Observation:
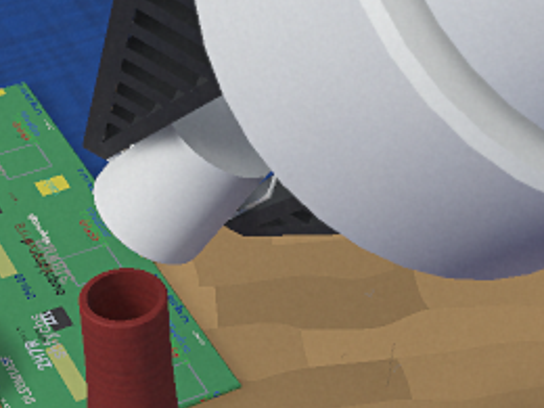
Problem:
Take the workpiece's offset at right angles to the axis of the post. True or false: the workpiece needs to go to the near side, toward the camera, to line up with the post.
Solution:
False

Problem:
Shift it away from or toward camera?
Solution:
Away

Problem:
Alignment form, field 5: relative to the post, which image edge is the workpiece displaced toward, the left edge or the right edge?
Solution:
Right edge

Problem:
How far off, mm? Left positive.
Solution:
-5.4 mm

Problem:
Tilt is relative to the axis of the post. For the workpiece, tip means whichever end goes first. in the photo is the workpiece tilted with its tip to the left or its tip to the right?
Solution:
left

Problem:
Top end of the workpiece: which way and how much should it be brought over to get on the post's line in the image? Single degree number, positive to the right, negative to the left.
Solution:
-34°

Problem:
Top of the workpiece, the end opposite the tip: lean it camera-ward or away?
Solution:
Away

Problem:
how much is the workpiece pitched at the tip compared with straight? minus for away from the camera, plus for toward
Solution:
-6°

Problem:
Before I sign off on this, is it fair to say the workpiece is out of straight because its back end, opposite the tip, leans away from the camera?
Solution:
No
